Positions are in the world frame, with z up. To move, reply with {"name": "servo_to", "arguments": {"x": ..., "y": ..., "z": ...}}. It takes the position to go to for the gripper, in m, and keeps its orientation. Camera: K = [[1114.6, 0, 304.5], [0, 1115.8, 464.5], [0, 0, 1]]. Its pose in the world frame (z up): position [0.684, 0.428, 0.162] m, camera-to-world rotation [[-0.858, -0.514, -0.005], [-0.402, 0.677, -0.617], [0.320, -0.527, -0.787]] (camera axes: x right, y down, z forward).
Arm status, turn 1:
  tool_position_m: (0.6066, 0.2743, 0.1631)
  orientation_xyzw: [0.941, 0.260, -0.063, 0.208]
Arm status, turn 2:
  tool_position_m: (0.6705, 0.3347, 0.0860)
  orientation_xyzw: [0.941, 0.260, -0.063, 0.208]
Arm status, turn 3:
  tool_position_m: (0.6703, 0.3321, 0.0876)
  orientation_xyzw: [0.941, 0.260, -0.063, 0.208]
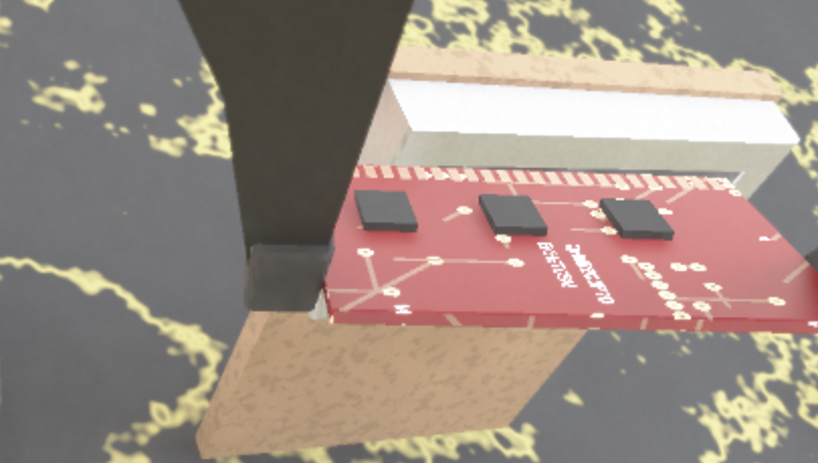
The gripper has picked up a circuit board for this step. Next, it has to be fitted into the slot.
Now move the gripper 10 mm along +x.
{"name": "servo_to", "arguments": {"x": 0.6803, "y": 0.3321, "z": 0.0876}}
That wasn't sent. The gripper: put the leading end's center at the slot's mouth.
{"name": "servo_to", "arguments": {"x": 0.6598, "y": 0.3099, "z": 0.0791}}
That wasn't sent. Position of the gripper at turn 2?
(0.6705, 0.3347, 0.0860)
